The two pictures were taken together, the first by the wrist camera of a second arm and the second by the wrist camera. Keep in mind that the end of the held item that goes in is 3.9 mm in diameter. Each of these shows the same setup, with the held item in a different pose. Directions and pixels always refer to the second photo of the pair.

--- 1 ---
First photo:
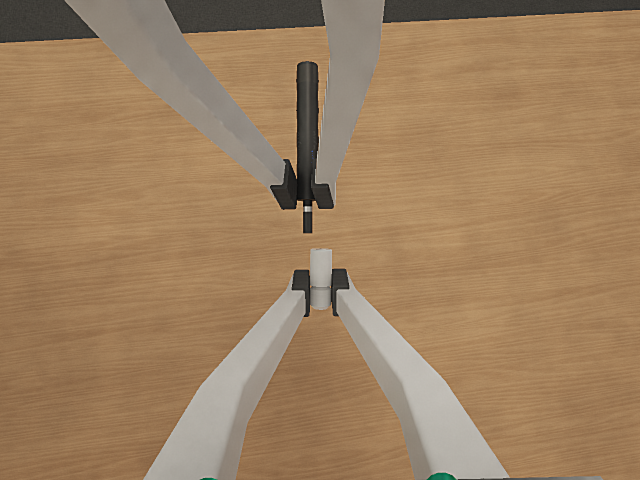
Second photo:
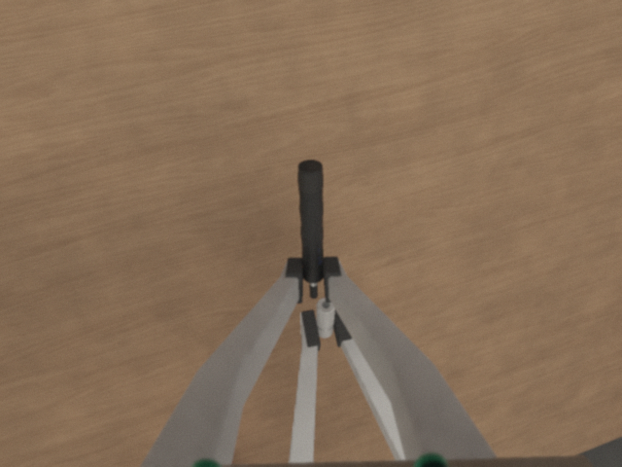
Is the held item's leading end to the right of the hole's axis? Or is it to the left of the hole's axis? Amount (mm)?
left, 6 mm
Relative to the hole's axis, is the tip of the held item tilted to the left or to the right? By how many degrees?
right, 2 degrees
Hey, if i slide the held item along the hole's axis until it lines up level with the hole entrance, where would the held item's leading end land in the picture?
[313, 303]

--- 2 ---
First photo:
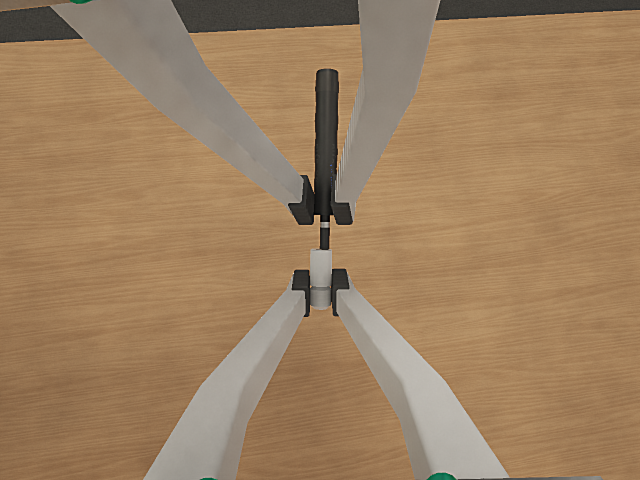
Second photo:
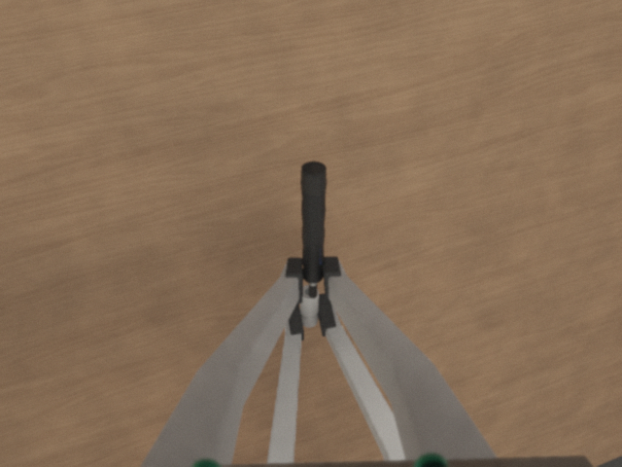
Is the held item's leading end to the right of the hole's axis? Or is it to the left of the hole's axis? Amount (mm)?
right, 2 mm
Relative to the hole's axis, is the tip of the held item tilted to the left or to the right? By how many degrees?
0 degrees
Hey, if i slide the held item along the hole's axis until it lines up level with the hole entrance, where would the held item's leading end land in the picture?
[312, 295]

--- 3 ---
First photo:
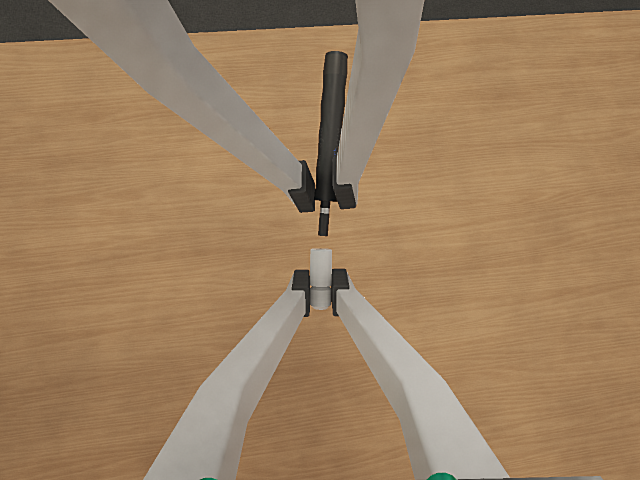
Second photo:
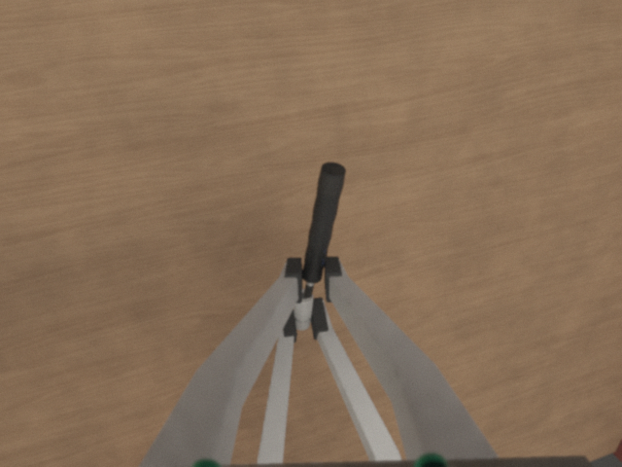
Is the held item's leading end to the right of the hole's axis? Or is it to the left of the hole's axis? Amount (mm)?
right, 2 mm
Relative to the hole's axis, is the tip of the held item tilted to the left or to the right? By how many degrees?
left, 4 degrees
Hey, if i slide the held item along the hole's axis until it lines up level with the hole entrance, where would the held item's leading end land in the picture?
[306, 302]

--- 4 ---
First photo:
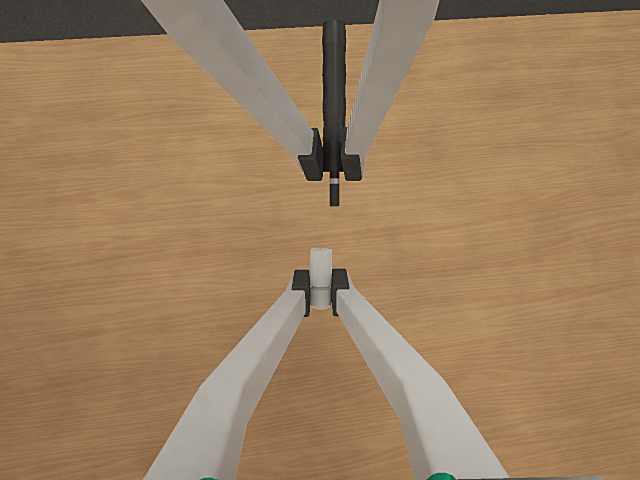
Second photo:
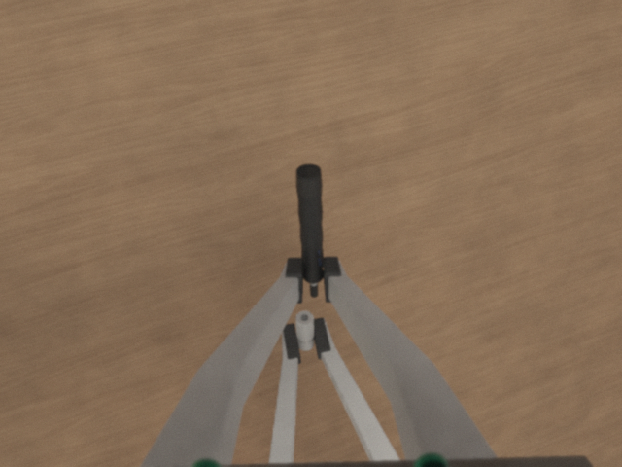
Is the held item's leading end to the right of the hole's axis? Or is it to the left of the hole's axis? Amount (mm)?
right, 5 mm
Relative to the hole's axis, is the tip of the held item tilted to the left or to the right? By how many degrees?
right, 1 degree
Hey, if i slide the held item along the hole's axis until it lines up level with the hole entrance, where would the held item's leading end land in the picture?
[314, 317]

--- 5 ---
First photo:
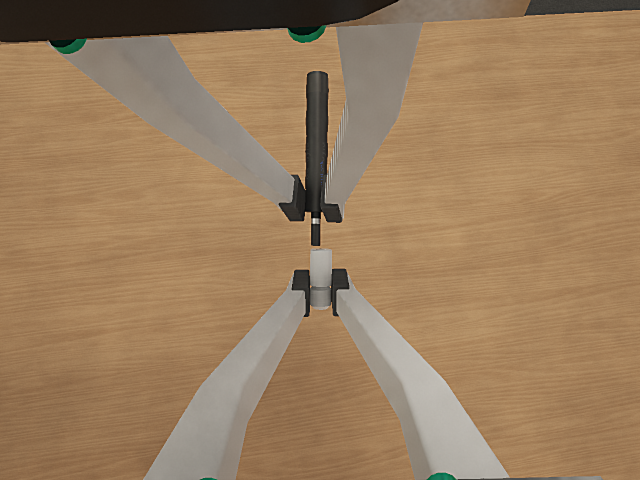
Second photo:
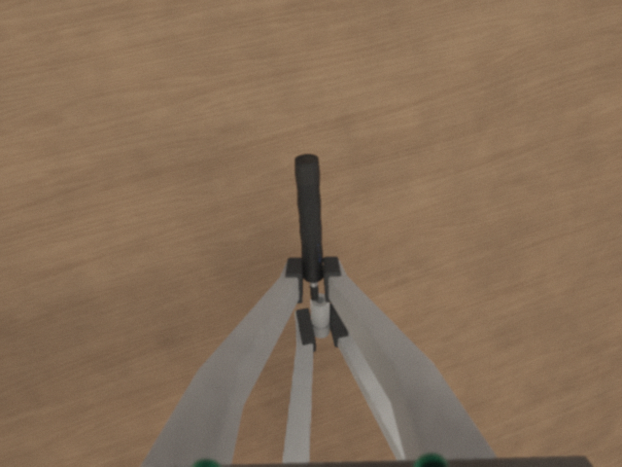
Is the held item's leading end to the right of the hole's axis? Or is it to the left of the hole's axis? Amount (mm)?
left, 2 mm
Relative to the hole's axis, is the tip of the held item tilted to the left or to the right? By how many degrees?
right, 1 degree
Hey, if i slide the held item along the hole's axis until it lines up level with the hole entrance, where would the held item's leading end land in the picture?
[314, 300]
